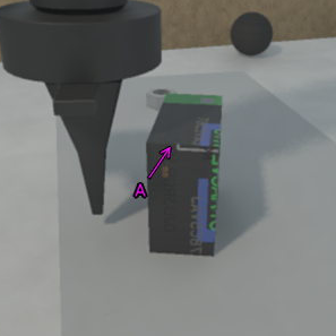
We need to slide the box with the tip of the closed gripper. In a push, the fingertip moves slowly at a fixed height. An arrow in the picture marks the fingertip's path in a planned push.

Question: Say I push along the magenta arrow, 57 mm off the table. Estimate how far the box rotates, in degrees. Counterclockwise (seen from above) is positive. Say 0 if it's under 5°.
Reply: 0
